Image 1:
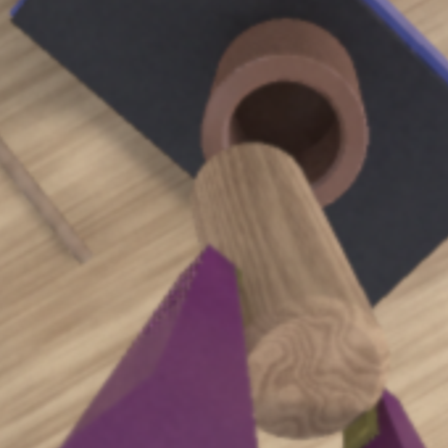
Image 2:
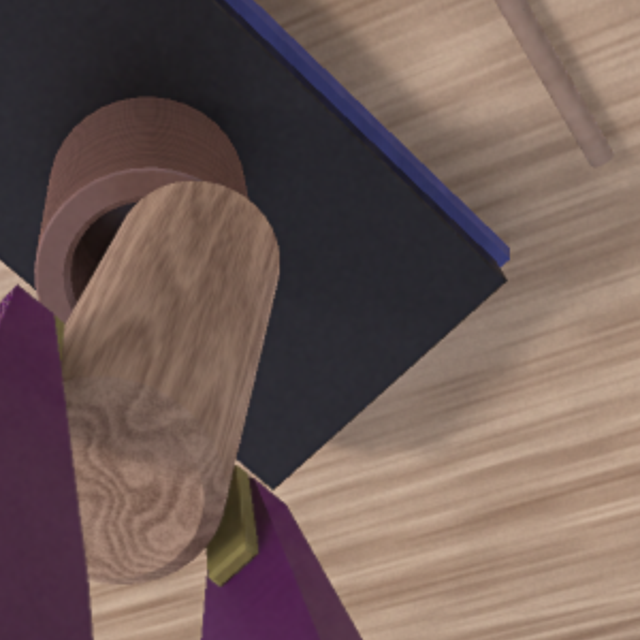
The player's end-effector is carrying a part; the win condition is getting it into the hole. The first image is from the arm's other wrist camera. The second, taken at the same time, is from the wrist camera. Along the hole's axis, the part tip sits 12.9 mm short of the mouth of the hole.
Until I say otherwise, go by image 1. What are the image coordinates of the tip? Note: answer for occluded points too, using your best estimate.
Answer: (248, 196)
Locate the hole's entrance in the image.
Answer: (284, 138)
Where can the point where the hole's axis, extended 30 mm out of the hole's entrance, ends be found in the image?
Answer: (282, 184)
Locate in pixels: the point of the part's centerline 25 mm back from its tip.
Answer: (265, 244)
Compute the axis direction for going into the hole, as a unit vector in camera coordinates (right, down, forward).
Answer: [0.00, -0.41, 0.91]
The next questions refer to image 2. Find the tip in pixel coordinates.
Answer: (198, 256)
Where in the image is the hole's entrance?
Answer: (148, 277)
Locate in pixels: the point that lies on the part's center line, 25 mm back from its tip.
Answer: (173, 319)
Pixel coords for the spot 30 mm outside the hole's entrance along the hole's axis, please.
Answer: (149, 358)
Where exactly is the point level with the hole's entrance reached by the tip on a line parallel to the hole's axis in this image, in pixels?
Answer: (195, 226)
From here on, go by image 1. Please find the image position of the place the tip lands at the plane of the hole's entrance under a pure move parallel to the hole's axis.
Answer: (251, 176)
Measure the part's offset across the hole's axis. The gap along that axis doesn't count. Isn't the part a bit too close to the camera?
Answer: No
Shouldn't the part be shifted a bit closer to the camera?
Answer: Yes
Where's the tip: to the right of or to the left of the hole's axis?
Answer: Left
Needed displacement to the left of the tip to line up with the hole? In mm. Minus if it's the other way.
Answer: -6.5
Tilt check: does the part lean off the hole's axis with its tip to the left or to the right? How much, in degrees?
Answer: 9.5 degrees left
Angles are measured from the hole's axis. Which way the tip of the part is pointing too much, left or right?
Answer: It points too much to the left.
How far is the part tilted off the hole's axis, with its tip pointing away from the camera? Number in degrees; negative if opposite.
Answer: -0.8
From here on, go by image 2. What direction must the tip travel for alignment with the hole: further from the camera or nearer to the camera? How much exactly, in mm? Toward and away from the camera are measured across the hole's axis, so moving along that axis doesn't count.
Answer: 8.0 mm further
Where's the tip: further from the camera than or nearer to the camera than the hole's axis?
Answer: Nearer
